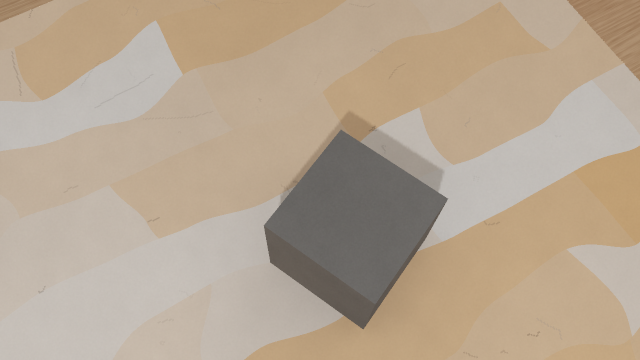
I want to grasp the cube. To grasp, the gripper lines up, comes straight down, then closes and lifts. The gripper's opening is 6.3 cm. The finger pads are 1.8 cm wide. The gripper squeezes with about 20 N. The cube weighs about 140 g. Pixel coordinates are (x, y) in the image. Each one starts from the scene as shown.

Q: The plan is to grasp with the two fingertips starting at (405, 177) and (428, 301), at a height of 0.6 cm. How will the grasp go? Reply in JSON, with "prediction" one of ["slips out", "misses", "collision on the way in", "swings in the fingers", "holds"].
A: {"prediction": "slips out"}

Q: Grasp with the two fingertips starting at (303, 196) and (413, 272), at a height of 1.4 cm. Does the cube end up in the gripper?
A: Yes.

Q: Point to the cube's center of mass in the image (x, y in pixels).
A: (352, 233)

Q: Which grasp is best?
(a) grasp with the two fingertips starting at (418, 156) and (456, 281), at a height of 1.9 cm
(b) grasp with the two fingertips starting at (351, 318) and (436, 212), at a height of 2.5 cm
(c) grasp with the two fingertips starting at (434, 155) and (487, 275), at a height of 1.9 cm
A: (b)

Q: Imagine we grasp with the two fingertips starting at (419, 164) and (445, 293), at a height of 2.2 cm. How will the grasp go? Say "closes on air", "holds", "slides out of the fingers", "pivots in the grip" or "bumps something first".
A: slides out of the fingers

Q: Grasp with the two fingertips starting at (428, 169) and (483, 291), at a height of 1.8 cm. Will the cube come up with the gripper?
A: No.

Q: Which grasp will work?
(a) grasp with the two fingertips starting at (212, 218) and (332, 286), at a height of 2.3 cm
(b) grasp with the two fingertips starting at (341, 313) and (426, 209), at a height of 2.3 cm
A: (b)

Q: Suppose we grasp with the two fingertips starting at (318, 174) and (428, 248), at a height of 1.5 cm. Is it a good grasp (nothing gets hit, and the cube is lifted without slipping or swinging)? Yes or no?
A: Yes

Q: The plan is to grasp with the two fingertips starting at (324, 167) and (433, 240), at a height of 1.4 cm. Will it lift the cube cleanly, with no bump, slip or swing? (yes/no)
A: yes

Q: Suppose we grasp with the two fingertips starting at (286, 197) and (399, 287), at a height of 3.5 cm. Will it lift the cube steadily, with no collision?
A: Yes
